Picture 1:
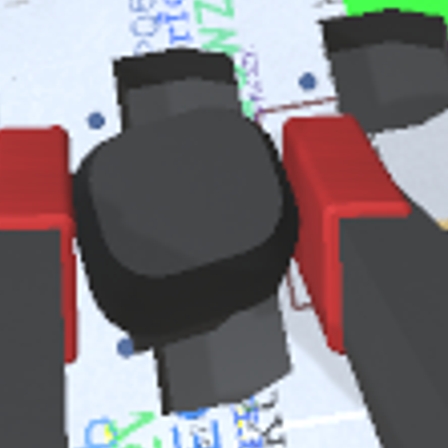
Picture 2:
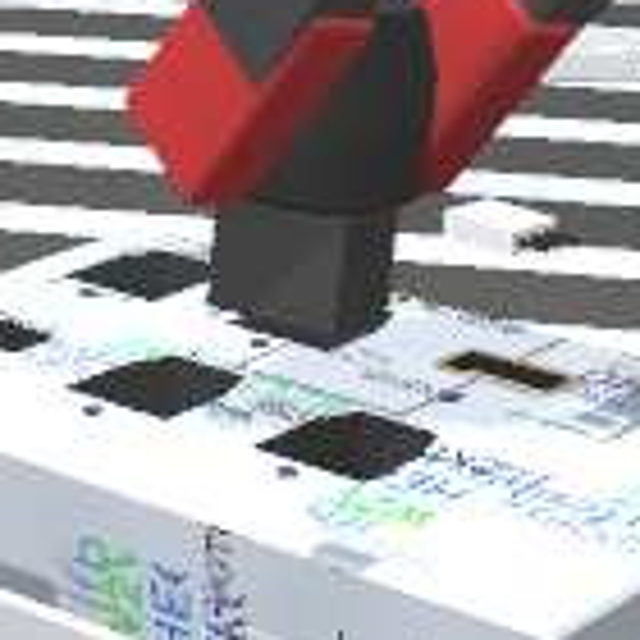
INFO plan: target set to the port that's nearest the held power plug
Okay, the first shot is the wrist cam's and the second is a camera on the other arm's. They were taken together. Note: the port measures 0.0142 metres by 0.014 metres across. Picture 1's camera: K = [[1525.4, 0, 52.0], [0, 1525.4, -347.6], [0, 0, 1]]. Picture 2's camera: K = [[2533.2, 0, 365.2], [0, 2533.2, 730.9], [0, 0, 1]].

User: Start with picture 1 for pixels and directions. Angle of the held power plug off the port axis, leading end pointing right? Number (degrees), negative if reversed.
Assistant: -8
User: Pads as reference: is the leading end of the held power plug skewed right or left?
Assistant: Right
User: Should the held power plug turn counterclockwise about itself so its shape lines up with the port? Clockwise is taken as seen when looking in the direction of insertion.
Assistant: No
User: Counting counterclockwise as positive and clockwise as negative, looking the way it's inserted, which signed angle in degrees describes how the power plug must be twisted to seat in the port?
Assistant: -9°
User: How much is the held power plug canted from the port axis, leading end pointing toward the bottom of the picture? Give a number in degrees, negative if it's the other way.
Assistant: -1
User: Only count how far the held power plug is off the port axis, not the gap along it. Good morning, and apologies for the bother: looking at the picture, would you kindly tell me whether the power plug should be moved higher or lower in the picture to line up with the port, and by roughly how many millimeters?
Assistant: Lower, by 4.1 mm
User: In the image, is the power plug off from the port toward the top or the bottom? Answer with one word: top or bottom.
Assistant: top
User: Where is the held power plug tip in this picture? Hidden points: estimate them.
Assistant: x=180, y=265
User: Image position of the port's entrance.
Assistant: x=217, y=332
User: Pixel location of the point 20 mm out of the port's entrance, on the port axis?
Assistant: x=195, y=289
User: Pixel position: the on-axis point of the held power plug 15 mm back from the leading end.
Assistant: x=182, y=227
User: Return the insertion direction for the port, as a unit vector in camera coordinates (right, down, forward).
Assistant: [0.19, 0.56, 0.80]
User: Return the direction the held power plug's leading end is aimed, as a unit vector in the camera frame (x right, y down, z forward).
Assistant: [0.05, 0.56, 0.82]
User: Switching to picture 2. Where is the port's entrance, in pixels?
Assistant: x=354, y=443
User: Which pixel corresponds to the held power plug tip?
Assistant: x=307, y=311
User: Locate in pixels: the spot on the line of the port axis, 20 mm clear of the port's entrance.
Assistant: x=355, y=239
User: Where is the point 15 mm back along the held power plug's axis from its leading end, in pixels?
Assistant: x=324, y=149
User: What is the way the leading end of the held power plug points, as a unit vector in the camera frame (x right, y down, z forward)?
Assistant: [-0.12, 0.91, 0.39]
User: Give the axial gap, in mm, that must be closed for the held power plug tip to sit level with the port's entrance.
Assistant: 12.6 mm
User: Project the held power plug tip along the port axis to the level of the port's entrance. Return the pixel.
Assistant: x=307, y=437
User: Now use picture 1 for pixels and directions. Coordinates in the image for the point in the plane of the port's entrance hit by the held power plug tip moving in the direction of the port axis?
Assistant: x=194, y=293
